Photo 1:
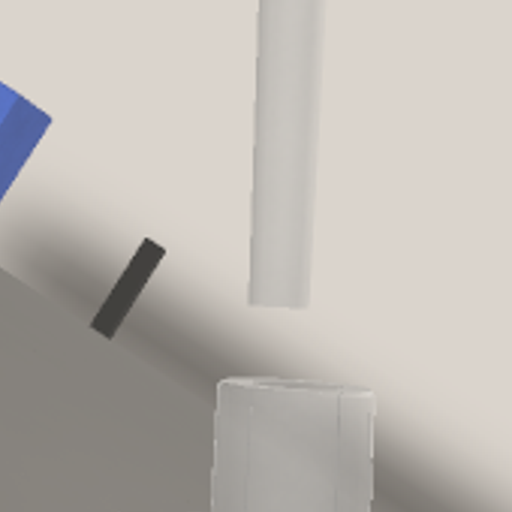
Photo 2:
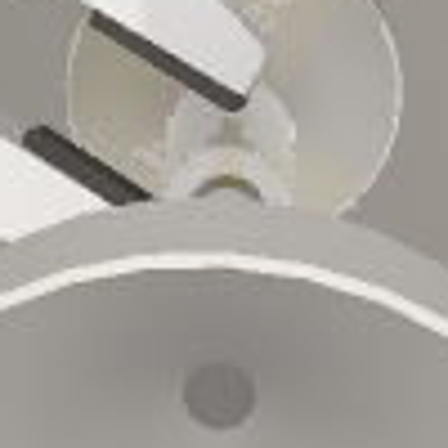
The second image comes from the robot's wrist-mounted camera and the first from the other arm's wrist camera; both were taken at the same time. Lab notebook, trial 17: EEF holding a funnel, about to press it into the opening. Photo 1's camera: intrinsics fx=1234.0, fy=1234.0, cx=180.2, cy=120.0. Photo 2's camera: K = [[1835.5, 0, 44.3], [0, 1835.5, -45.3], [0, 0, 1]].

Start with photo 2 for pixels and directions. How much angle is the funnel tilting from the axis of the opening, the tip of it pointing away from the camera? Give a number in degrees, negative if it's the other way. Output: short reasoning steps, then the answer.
If it were straight, the funnel would be seen about 18° from end-on
It's seen about 18° from end-on
Its tail end leans 18 - 18 = 0°
Final answer: 0

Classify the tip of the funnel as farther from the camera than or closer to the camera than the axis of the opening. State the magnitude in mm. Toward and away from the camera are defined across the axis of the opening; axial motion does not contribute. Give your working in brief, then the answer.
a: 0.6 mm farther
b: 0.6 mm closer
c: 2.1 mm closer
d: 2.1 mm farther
Photo 2: tip at [226, 215], opening at [226, 214]
Photo 1: tip at [278, 306], opening at [295, 384]
Let g be the gap along the axis, d the offset away from photo 2's camera, and s the offset to the right in photo 2
s ≈ 0.0 mm
In photo 2 it looks 0.1 mm out along the axis: 0.3 g + 0.95 d = 0.1
In photo 1 it looks 7.0 mm out along the axis: 1.0 g + 0.03 d + 0.07 s = 7.0
Solving: g = 7.1 mm, d = -2.1 mm
Final answer: c
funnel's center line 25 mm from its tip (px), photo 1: [290, 44]
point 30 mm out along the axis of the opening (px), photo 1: [309, 68]
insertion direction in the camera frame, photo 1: [-0.06, 0.99, -0.13]
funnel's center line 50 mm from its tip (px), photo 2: [218, 419]
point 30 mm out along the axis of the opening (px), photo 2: [222, 316]
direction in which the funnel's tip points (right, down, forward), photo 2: [0.11, -0.17, 0.98]
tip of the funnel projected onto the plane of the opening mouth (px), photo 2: [227, 194]
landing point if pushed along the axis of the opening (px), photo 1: [275, 384]

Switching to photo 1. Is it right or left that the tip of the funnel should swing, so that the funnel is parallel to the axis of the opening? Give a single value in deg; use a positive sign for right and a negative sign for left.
0
